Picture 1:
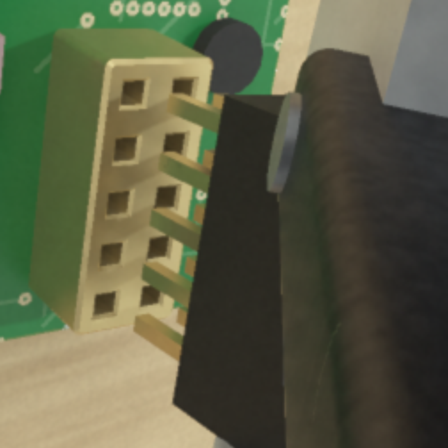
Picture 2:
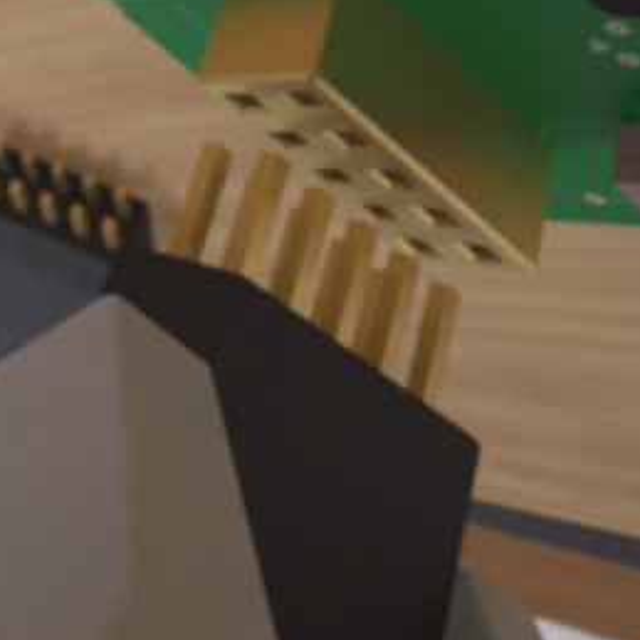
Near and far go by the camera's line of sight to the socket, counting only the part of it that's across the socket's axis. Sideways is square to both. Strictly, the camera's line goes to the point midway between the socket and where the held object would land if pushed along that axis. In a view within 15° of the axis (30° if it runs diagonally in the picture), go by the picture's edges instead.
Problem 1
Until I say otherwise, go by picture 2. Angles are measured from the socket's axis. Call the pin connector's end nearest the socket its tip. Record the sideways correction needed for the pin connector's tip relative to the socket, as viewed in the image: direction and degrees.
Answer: Left, 2°
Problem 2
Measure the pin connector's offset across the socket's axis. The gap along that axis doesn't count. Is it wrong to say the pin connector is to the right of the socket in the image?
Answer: Yes
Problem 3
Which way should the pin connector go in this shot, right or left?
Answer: It should go right.
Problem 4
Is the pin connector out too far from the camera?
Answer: Yes
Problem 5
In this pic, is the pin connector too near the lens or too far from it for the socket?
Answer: Too far
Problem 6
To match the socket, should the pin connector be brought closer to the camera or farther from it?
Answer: Closer
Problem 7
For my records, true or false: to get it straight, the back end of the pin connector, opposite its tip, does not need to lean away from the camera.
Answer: True
